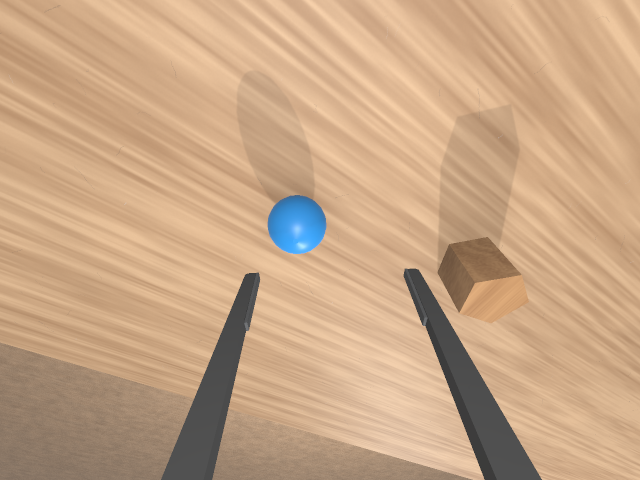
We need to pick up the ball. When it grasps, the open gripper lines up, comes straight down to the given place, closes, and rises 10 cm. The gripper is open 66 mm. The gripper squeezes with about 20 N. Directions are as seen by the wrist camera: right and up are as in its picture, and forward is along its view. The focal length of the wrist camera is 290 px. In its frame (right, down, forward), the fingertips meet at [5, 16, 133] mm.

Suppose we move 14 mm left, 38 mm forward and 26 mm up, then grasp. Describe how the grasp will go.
It's held firmly, and lifts cleanly.

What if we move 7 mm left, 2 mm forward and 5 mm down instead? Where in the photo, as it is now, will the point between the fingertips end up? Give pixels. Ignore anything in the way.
[317, 283]

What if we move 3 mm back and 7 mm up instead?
[333, 258]
